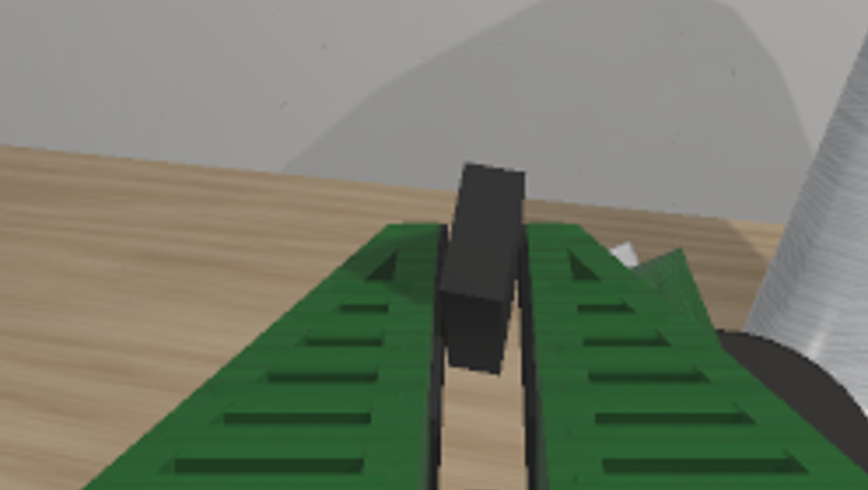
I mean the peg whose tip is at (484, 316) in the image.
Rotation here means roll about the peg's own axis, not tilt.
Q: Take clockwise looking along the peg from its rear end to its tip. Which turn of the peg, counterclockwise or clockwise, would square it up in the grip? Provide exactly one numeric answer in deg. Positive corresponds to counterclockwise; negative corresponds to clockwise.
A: +10
